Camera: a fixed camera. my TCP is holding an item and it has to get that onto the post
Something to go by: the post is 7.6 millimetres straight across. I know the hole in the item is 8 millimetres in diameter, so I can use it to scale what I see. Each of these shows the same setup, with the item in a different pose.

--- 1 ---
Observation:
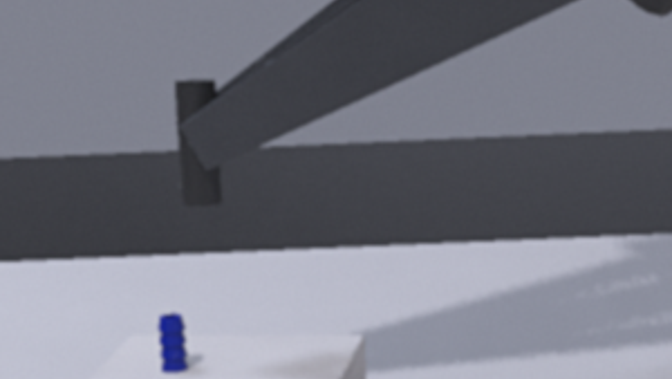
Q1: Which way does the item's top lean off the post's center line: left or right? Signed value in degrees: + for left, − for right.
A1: -0.8
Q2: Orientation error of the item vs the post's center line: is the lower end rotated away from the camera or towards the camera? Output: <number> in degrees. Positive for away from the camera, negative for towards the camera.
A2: -6.1
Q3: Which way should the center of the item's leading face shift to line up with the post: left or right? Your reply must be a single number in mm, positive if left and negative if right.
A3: 11
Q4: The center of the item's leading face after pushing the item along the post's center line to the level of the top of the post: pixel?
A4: (210, 310)
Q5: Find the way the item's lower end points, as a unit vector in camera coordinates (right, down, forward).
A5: [0.04, 0.97, 0.24]

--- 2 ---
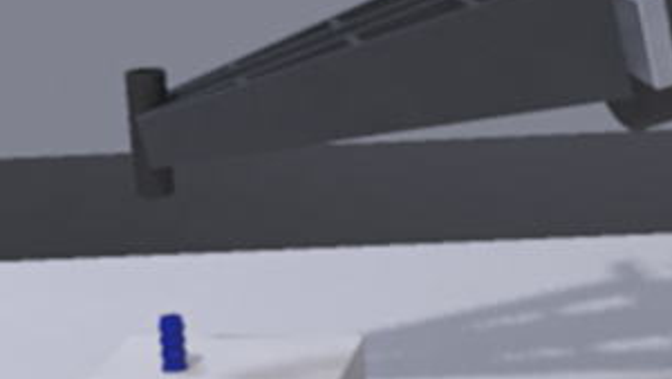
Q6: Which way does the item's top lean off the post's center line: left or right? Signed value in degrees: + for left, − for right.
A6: -0.1
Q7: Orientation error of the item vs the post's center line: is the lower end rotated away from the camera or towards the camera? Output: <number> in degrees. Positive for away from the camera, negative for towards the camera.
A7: 2.4
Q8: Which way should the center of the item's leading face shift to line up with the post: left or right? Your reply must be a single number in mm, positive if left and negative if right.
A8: -1
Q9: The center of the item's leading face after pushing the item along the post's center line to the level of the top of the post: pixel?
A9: (165, 316)
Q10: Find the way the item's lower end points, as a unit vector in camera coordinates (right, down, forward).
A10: [0.04, 0.92, 0.38]

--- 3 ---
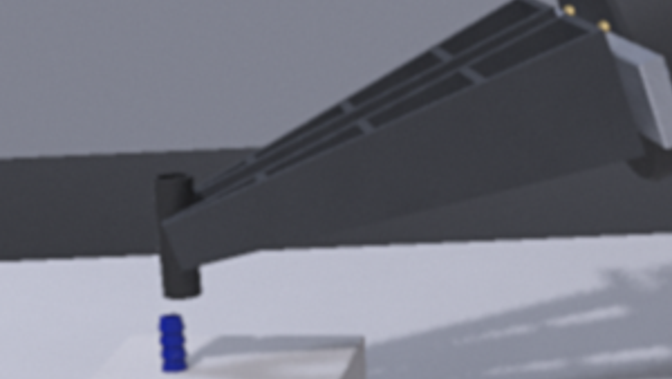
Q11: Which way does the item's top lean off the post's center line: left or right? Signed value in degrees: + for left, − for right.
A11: 0.4
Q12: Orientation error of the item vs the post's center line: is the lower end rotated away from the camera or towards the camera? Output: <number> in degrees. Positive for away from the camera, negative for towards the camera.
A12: -0.2
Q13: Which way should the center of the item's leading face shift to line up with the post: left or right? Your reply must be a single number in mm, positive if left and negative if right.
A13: 4
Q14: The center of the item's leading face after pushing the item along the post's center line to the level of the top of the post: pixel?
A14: (184, 315)
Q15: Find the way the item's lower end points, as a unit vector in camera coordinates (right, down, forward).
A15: [0.05, 0.94, 0.34]
